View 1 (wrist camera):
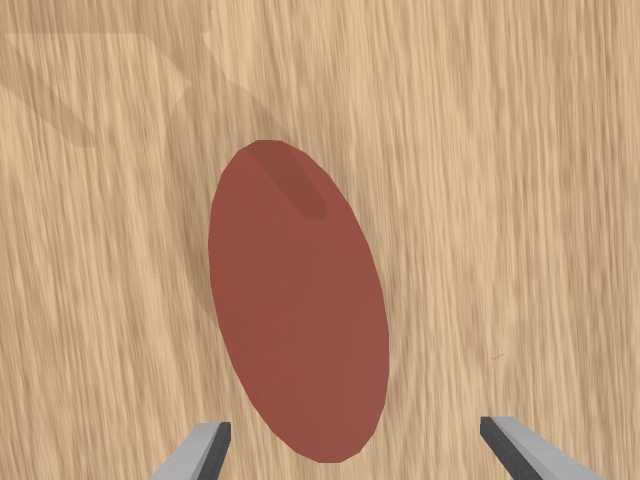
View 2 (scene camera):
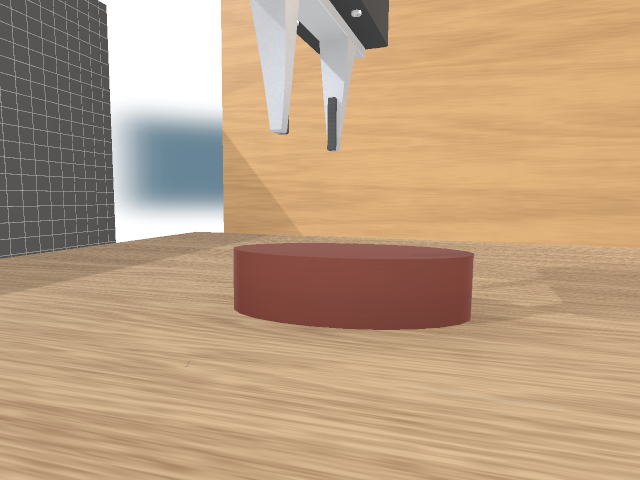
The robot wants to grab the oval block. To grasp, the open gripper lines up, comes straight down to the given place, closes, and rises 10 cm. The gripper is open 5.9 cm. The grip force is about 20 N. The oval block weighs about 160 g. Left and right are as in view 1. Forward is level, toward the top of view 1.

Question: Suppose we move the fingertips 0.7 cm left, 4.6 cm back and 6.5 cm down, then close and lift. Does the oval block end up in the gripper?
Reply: No

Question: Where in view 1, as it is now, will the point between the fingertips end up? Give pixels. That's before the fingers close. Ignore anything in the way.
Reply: (319, 450)

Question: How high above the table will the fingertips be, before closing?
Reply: 1.9 cm
